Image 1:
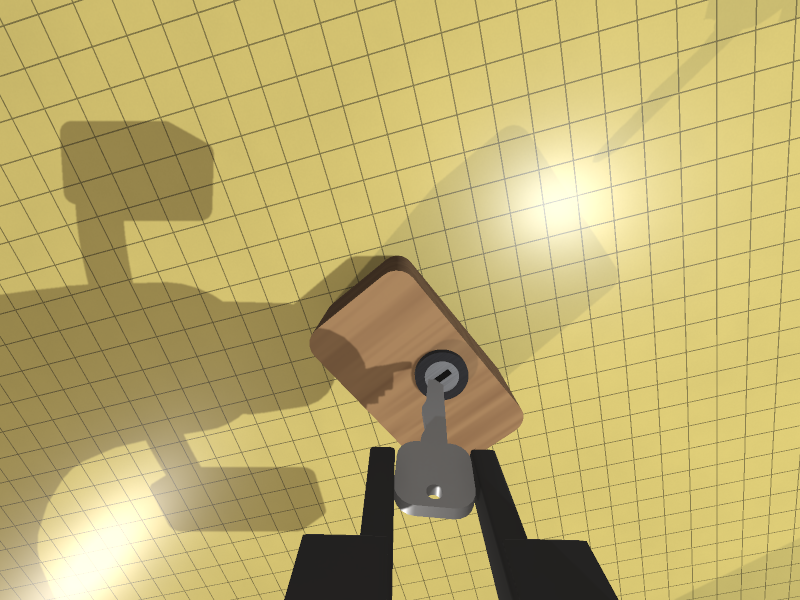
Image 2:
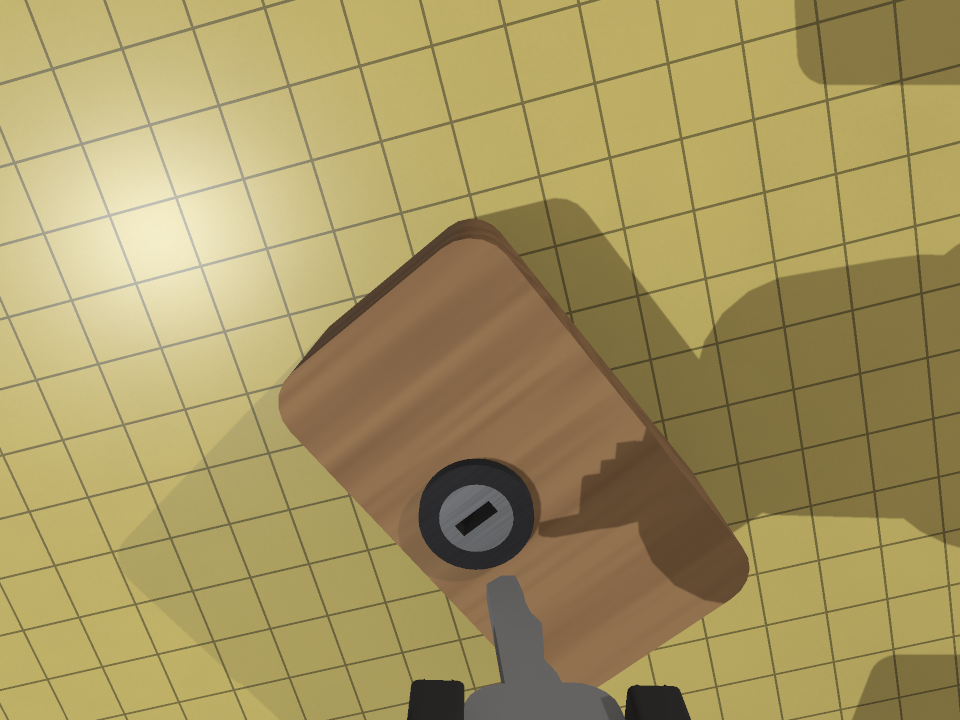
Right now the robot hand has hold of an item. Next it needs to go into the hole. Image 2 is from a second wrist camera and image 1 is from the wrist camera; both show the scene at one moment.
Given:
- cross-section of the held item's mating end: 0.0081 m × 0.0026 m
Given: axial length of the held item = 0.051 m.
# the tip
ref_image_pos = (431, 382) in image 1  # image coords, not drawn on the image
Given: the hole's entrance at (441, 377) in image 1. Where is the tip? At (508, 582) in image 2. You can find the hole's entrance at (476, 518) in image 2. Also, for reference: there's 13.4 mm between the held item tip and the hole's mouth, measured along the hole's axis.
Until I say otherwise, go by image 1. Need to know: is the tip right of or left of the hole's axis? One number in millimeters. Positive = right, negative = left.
-4
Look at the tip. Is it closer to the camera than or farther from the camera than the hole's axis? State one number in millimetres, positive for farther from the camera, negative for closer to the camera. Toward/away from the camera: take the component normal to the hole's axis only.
-6
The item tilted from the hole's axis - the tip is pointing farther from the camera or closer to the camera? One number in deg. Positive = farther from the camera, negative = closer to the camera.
-4.1
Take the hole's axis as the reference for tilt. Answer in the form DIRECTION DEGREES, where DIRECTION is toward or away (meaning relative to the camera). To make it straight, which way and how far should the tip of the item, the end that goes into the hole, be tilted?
away 4.1
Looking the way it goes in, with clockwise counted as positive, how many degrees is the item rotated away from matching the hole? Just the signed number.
+41.1
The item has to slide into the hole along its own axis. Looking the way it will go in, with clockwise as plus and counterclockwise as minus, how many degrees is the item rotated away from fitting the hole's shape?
+41.1°
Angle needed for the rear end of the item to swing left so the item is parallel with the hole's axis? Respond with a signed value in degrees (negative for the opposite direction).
-5.2
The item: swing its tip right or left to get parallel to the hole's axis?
Left
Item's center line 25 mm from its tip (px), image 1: (432, 430)
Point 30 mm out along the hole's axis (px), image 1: (452, 422)
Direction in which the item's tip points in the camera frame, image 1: [0.07, -0.37, 0.93]
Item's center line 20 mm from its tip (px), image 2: (523, 646)
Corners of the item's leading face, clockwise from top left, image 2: (501, 575), (515, 575), (514, 589), (500, 589)
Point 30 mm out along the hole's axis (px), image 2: (476, 613)
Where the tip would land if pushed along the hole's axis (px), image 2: (505, 543)
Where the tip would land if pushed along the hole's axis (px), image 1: (428, 365)
